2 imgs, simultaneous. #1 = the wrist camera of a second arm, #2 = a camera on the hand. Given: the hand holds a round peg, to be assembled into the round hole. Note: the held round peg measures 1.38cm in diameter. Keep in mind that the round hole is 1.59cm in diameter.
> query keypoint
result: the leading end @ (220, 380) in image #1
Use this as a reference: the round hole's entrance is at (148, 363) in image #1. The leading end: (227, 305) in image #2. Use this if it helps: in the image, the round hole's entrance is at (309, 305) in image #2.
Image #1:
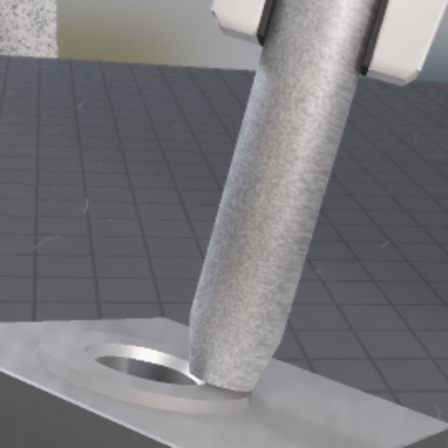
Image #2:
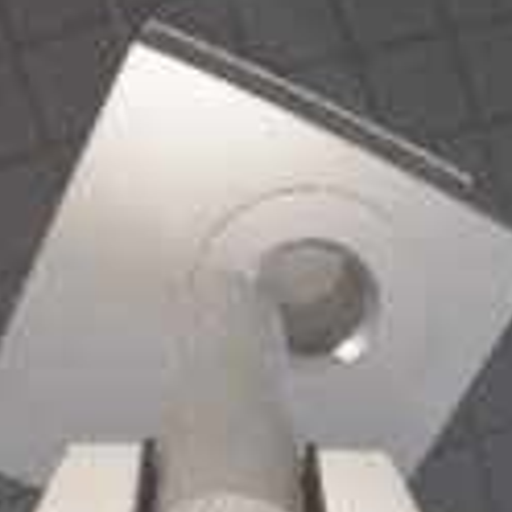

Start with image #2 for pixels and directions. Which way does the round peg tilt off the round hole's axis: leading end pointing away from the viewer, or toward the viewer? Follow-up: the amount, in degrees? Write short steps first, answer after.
If it were straight, the round peg would be seen about 18° from end-on
It's seen about 20° from end-on
Its tail end leans 20 - 18 = 2° away from the viewer, so its leading end points toward the viewer
=> 2° toward
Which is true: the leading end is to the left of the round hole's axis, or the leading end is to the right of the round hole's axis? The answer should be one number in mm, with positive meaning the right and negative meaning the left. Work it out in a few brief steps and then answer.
Leading end at (227, 305), round hole at (309, 305)
Gap along the axis ≈ 0.4 mm
Pushed straight in, it lands at (227, 304)
Its miss has a component of 80.9 px to the left
Scale that way ≈ 7.5 px/mm
Offset = 80.9 / 7.5 = 10.8 mm
=> -10.8
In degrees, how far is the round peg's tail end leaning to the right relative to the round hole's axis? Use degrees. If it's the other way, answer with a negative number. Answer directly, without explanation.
-2
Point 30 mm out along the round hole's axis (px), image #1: (196, 160)
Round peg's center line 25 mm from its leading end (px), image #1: (267, 214)
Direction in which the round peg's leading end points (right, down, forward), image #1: [-0.28, 0.94, 0.20]
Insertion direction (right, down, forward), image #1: [-0.25, 0.94, 0.24]
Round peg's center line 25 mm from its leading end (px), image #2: (228, 382)
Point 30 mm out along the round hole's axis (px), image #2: (336, 391)
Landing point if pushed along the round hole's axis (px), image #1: (220, 382)
